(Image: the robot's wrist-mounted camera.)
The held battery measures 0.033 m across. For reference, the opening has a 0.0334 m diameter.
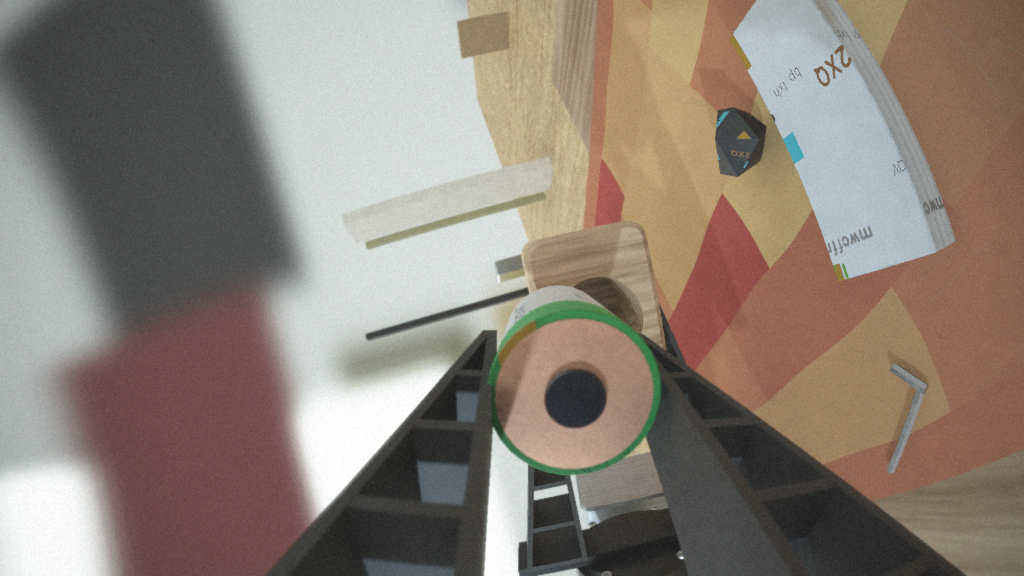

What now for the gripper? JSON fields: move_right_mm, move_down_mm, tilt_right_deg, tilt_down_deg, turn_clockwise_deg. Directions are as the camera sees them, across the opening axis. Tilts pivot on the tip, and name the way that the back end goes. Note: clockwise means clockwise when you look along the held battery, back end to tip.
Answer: {"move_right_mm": 17.7, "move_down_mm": -0.8, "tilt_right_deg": 2, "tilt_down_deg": 1, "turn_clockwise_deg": 0}
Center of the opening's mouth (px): (599, 322)
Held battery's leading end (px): (557, 337)
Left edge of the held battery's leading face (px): (506, 336)
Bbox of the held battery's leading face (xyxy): [506, 285, 608, 386]
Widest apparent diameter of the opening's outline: 90 px
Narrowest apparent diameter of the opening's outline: 86 px
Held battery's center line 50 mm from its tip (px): (570, 381)
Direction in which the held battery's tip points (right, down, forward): [0.05, -0.08, 1.00]
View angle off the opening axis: 15 deg
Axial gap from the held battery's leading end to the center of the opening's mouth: 21.0 mm
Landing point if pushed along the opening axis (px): (552, 324)
